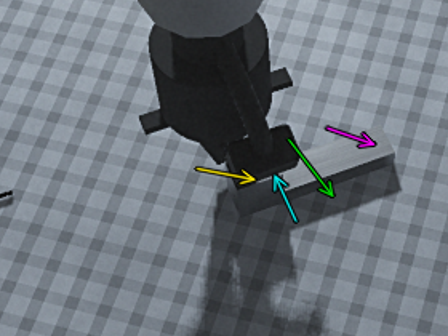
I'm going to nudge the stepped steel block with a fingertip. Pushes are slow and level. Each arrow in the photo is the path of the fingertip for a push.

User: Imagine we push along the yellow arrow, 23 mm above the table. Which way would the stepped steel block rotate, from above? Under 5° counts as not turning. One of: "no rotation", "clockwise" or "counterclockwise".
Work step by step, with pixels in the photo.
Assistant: The push goes from (196, 168) to (254, 179).
In the photo, it goes mostly right.
The center of mass is at (294, 172). Projected to the push's height, it's at (294, 164).
The push's line passes below the center of mass.
Pushing right, below the center of mass, turns it counterclockwise.
Answer: counterclockwise
